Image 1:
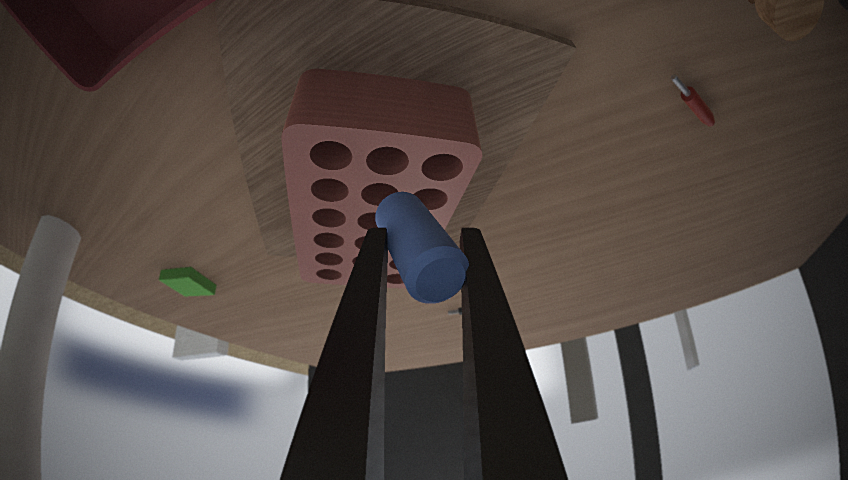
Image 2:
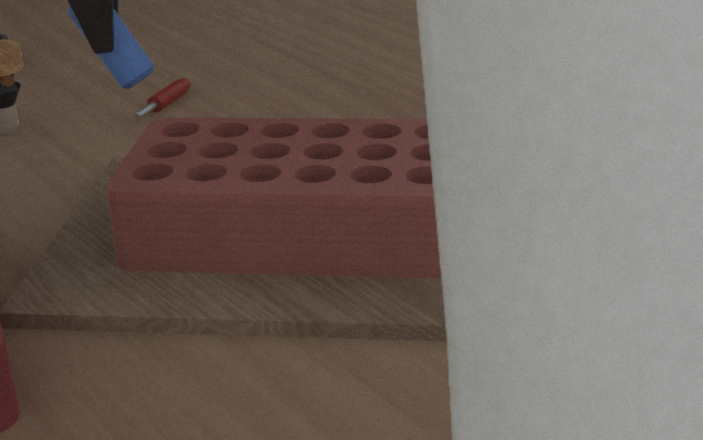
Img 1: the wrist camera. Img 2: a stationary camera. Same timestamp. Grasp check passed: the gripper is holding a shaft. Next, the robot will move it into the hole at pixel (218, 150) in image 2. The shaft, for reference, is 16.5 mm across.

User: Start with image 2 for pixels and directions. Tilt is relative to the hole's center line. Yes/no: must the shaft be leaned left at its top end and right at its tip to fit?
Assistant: no

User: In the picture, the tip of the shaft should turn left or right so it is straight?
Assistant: left

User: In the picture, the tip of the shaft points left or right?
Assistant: right

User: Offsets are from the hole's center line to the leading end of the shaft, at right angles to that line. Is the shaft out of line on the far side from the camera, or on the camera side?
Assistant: On the far side from the camera, 11.8 mm.

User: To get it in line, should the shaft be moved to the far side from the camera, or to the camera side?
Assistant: To the camera side, 11.8 mm.

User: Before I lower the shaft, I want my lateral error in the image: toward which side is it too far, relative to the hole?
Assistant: The left.

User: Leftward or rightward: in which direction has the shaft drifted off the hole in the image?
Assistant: Leftward

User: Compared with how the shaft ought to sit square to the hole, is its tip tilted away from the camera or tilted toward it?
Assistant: Toward it
